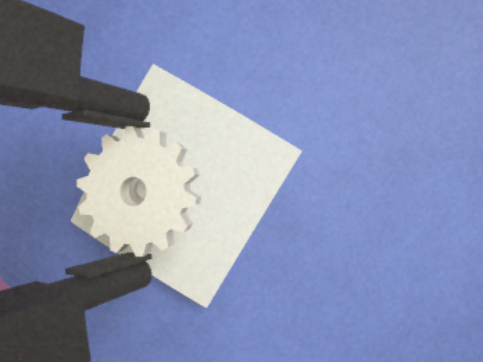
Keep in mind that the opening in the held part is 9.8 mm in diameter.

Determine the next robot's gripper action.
Tilt the held part's rear end 3° toward the bottom of the picture, pivoting on its leading end. Then slide it straight on.

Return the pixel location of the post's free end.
x=144, y=189

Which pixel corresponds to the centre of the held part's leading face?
x=141, y=190

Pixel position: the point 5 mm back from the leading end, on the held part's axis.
x=136, y=191

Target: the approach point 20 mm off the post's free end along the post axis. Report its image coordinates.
x=124, y=194

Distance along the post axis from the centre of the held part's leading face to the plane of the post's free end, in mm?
3 mm

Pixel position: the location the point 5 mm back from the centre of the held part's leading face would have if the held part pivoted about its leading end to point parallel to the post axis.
x=136, y=192

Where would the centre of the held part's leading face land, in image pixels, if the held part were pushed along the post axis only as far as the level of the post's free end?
x=144, y=190

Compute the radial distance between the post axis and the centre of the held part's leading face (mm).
0 mm

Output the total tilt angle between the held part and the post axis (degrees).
3°
